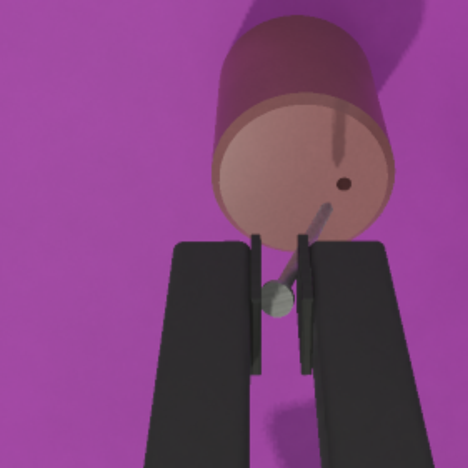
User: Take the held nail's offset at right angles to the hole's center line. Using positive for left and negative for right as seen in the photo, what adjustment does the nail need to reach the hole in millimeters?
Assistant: -3.1 mm

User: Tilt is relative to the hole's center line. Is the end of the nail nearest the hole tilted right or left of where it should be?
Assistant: right

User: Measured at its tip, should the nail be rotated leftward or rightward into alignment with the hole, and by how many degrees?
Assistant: Leftward, 11°

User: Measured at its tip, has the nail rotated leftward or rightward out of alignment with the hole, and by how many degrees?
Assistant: Rightward, 11°

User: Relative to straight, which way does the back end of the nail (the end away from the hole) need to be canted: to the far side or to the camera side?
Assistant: Far side

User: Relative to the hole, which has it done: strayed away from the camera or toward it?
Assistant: toward

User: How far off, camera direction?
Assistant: 0.7 mm too close to the camera.
